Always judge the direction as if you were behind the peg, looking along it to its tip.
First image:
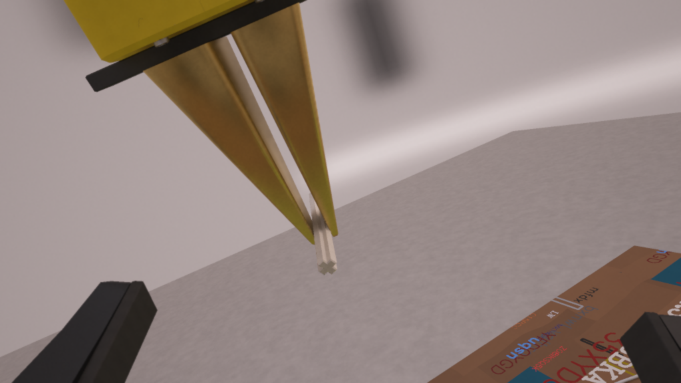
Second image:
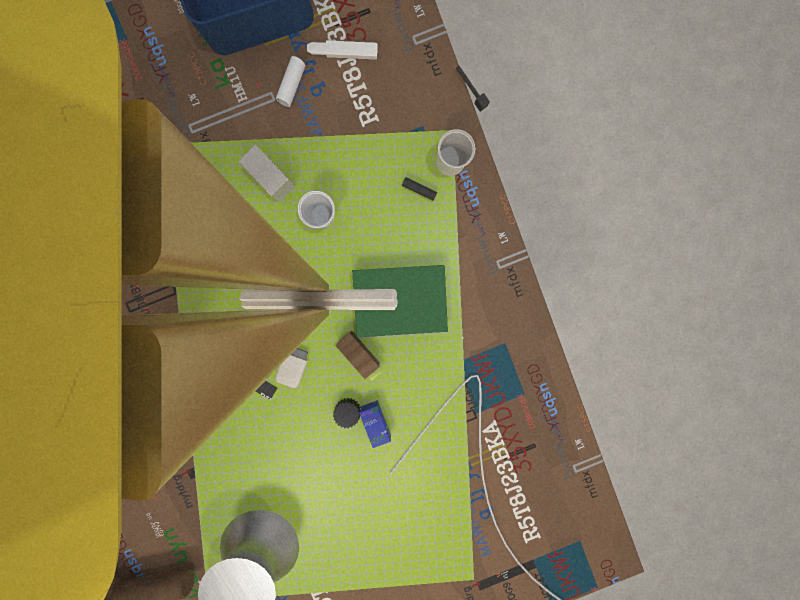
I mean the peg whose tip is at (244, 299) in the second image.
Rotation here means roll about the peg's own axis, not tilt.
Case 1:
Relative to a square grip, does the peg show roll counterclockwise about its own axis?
No
